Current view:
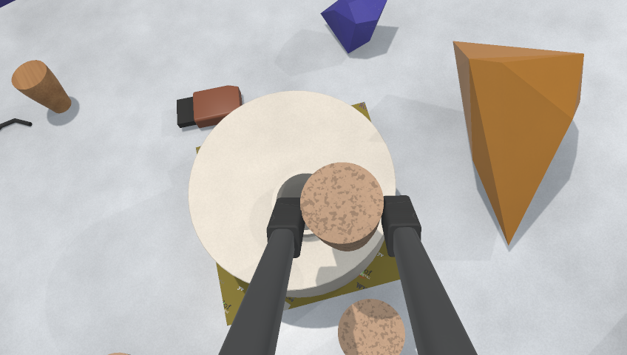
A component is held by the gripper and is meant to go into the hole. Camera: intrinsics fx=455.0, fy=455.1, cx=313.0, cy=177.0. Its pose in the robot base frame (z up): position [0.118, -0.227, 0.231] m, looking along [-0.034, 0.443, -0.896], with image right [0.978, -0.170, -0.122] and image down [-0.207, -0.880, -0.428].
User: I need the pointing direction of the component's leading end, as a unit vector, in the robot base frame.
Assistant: [0.02, 0.15, -0.99]

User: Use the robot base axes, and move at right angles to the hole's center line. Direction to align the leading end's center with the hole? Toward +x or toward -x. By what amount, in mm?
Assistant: -x, 15.4 mm

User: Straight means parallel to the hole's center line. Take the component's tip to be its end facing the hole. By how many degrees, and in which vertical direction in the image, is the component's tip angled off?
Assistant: 2° up

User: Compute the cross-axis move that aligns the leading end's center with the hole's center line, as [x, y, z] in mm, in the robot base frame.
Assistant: [-15.4, 16.0, 2.0]

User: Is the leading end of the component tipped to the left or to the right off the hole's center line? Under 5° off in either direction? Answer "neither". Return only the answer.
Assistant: neither

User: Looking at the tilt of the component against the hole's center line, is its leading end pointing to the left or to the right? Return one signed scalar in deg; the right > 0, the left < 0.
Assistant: +1

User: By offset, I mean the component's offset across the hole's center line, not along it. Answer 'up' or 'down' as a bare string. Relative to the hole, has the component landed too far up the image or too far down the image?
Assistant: down

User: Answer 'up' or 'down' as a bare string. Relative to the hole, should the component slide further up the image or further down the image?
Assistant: up

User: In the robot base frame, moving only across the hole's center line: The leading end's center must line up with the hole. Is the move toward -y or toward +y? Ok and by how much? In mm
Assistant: +y, 16.0 mm
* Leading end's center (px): [347, 223]
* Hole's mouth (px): [305, 201]
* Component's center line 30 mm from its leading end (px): [342, 207]
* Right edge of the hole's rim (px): [334, 200]
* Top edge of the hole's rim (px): [305, 173]
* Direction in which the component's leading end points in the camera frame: [0.12, 0.29, 0.95]
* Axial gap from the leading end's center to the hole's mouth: 10.4 mm
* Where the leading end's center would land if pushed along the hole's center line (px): [347, 229]
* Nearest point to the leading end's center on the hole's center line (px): [302, 194]
